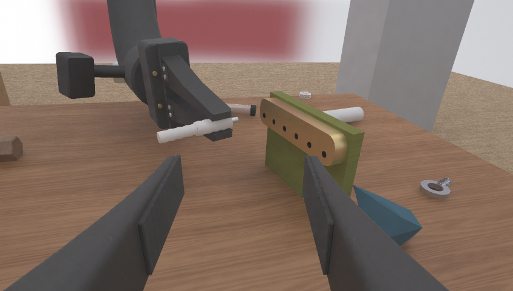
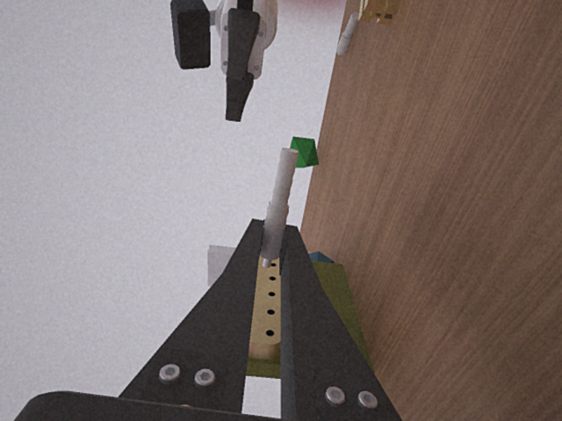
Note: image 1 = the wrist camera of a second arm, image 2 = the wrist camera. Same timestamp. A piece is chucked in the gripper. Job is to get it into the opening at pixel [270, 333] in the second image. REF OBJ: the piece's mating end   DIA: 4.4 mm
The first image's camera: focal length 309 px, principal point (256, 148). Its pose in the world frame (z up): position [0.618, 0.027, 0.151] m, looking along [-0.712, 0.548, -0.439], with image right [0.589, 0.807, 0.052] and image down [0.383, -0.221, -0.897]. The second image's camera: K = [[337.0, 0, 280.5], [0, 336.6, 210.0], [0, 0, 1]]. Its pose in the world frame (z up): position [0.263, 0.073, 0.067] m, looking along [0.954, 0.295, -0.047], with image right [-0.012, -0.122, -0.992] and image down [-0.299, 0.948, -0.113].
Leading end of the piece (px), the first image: (237, 119)
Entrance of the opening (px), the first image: (264, 115)
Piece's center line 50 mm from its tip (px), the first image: (176, 133)
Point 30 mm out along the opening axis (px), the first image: (233, 119)
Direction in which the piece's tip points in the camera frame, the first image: [0.85, -0.25, 0.46]
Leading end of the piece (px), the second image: (266, 265)
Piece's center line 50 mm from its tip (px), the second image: (284, 176)
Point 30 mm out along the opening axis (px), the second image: (276, 287)
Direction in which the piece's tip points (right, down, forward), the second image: [-0.19, 0.91, 0.36]
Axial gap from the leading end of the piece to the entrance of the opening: 33.2 mm
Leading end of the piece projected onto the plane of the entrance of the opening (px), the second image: (260, 314)
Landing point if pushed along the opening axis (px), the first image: (272, 114)
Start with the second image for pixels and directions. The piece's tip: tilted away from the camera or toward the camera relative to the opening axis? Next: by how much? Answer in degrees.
Toward, 3 degrees
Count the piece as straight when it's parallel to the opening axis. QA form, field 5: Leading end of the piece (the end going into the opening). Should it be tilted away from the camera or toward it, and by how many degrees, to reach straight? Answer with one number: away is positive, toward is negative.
3°
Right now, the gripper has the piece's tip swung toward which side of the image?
Left
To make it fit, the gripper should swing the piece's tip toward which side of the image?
Right
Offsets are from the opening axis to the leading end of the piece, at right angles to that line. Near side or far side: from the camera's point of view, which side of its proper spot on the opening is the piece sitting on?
Far side
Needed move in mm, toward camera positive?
13.4 mm
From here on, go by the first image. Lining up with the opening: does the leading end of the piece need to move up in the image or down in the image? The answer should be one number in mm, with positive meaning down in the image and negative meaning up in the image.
0.1
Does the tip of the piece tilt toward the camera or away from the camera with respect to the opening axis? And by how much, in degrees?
Away, 1 degree
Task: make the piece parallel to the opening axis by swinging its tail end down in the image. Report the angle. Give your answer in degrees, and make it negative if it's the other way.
-5
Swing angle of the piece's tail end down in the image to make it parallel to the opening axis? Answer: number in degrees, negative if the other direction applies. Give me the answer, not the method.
-5
